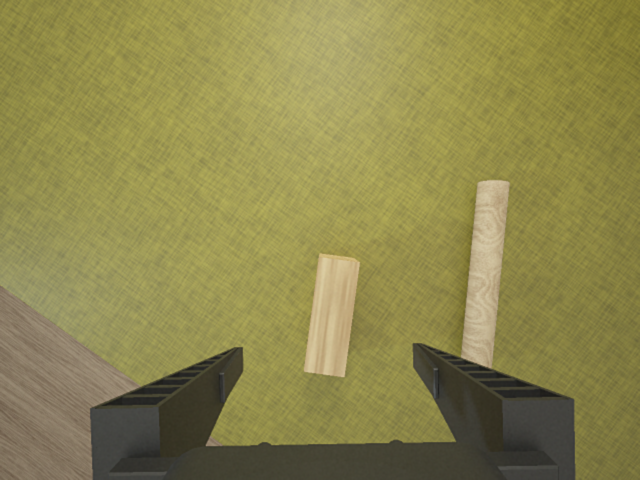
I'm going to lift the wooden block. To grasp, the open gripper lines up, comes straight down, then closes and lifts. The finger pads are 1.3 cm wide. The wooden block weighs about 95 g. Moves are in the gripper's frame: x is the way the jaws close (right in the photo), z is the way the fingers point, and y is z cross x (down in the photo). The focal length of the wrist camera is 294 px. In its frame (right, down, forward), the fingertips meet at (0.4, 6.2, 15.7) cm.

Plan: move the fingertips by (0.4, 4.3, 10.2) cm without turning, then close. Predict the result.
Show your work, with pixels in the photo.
Open fingertips: (281, 358) and (383, 356)
Their height above the table: 3.2 cm
Way in: clear.
The fingers overlap it by 1.7 cm from their tips.
Width at the pads: 3.4 cm
Once gripped, the pads press on it head-on.
Weight: about 95 g
Center of mass: (330, 309), 4.2 cm horizontally from the middle of where it's gripped
The pads can hold that.
Answer: It's held firmly, and lifts cleanly.

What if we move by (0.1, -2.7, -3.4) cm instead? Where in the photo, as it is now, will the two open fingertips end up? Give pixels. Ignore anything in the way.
(222, 329) and (438, 324)

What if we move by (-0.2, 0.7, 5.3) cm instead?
(260, 337) and (387, 334)

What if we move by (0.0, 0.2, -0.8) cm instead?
(239, 370) and (417, 366)

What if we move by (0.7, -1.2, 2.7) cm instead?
(265, 321) and (410, 317)

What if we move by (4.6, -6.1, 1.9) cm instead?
(325, 241) and (478, 237)

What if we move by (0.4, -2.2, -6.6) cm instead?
(196, 377) and (489, 371)

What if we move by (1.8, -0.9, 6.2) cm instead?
(289, 311) and (411, 308)
